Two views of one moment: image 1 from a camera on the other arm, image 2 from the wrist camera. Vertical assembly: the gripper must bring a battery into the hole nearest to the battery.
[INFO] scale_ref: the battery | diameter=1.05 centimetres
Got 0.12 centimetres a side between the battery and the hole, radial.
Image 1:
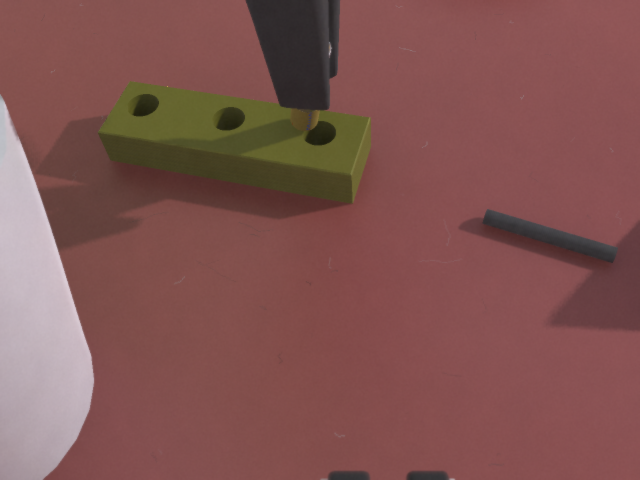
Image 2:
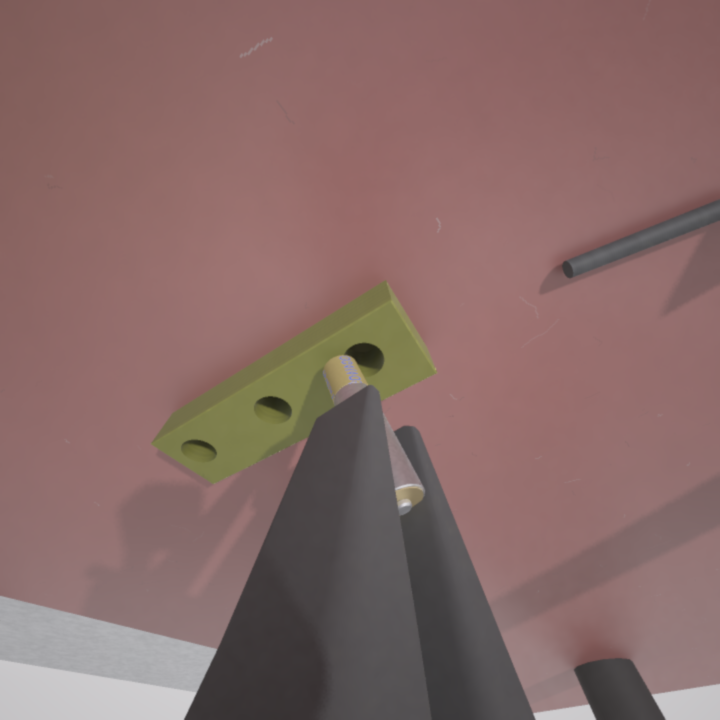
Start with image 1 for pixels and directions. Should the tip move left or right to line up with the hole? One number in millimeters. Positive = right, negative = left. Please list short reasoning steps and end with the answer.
Tip at (303, 119), hole at (319, 133)
Gap along the axis ≈ 2.8 mm
Pushed straight in, it lands at (304, 124)
Its miss has a component of 13.7 px left
Scale that way ≈ 2.64 px/mm
Offset = 13.7 / 2.64 = 5.2 mm
Final answer: 5.2

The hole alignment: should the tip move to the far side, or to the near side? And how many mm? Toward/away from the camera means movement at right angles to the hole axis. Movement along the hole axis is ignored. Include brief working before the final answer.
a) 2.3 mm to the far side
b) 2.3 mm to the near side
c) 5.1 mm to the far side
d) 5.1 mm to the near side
Image 1: tip at (303, 119), hole at (319, 133)
Image 2: tip at (339, 369), hole at (363, 360)
Let g be the gap along the axis, d the offset away from image 1's camera, and s the offset to the right in image 1
s ≈ -5.2 mm
In image 1 it looks 5.5 mm out along the axis: 0.7 g + 0.72 d + 0.01 s = 5.5
In image 2 it looks 2.1 mm out along the axis: 0.55 g - 0.54 d - 0.64 s = 2.1
Solving: g = 2.7 mm, d = 5.1 mm
Final answer: d

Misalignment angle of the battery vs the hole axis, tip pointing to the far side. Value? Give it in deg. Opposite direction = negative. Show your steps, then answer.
Tip at (303, 119)
10 mm back along its center line: (306, 105)
If it were straight, that would be at (301, 100)
The difference has a component of 4.7 px to the near side
At about 1.91 px/mm, that's 4.7 / 1.91 = 2.5 mm
Its back end leans asin(2.5 / 10) = 14° that way, so its tip points to the far side
Final answer: 14
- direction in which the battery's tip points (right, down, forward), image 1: [-0.10, 0.37, 0.92]
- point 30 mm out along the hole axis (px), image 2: (368, 434)
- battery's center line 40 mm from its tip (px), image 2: (392, 485)
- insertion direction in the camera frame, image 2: [-0.03, -0.55, 0.83]
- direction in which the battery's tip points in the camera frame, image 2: [-0.31, -0.55, 0.78]
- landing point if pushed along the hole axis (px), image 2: (340, 364)

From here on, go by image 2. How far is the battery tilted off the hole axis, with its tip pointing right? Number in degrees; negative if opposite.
-17

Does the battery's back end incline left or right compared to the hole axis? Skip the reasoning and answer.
right
